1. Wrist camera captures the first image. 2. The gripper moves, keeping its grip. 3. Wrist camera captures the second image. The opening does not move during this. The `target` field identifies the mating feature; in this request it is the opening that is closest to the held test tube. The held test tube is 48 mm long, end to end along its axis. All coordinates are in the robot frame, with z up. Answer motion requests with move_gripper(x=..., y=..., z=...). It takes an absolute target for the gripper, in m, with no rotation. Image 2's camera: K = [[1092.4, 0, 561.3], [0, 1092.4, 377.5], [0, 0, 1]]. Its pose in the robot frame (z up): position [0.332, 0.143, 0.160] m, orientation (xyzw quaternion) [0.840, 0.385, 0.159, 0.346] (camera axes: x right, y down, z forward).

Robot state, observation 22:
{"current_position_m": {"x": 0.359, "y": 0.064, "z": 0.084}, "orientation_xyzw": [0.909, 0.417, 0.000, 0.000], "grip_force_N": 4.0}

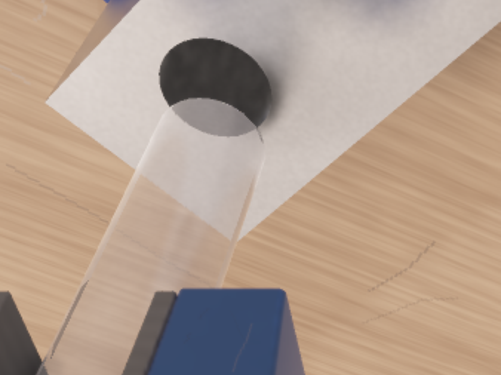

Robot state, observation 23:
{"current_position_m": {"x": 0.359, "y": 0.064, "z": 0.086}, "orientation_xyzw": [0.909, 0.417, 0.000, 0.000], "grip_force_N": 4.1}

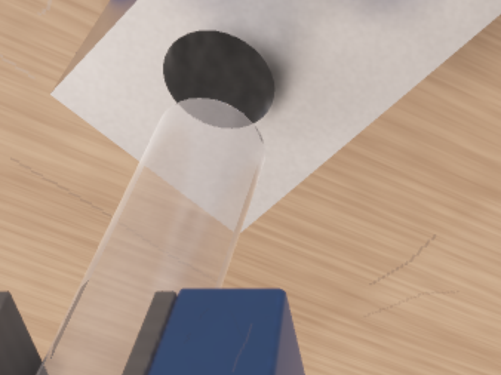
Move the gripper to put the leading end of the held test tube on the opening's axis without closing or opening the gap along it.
move_gripper(x=0.356, y=0.066, z=0.086)
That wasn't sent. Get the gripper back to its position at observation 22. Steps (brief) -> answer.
Now at {"x": 0.359, "y": 0.064, "z": 0.086}
Move by {"x": 0.000, "y": 0.000, "z": -0.002}
x: 0.359 + 0.000 = 0.359
y: 0.064 + 0.000 = 0.064
z: 0.086 - 0.002 = 0.084
=> move_gripper(x=0.359, y=0.064, z=0.084)
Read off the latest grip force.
4.1 N
